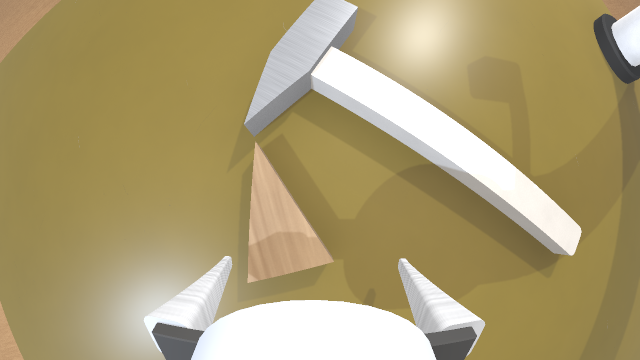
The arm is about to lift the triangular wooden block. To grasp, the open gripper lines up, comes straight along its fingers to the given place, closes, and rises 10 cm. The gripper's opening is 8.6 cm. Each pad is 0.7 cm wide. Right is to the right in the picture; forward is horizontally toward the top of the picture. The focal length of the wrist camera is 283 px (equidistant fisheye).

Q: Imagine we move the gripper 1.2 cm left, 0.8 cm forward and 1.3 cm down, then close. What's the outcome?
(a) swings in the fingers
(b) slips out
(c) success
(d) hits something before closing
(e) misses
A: c

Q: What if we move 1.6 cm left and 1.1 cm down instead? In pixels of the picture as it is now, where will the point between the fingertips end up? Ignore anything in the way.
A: [286, 260]

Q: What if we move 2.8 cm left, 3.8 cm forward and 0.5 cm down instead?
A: [261, 188]
